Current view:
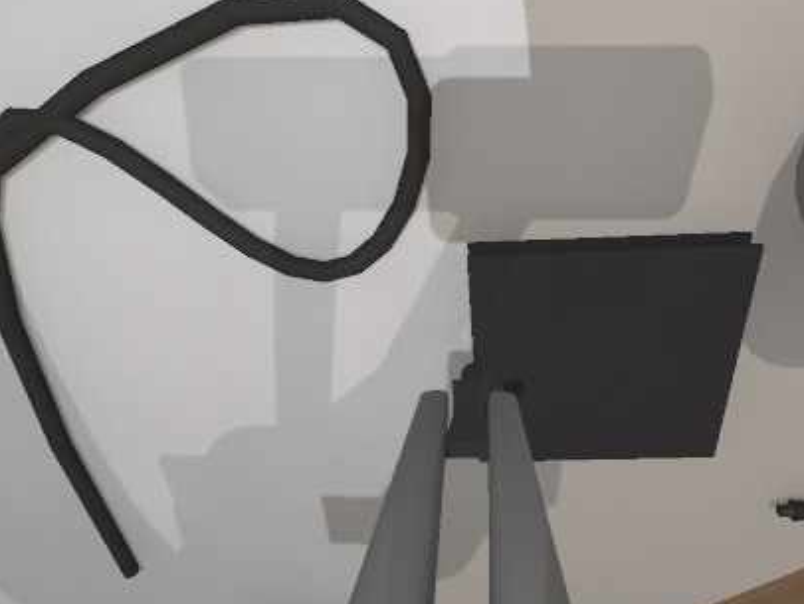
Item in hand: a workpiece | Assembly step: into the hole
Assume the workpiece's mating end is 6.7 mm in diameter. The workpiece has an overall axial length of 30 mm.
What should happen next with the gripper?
Swing the workpiece's rear end 2 degrees right, pivoting on its leading end. Shift the workpiece 11.2 mm right and 22.1 mm away from the camera. Then slide it straight in.
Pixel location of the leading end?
(474, 369)
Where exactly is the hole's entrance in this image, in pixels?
(513, 389)
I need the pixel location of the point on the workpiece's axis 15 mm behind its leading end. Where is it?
(470, 407)
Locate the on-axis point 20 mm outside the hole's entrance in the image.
(516, 435)
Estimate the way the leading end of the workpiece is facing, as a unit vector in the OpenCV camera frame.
[0.06, -0.51, 0.86]
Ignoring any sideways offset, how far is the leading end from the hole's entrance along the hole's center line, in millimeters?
18.1 mm
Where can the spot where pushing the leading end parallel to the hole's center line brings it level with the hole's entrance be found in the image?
(475, 331)
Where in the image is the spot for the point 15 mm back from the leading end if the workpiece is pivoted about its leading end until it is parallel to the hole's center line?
(473, 407)
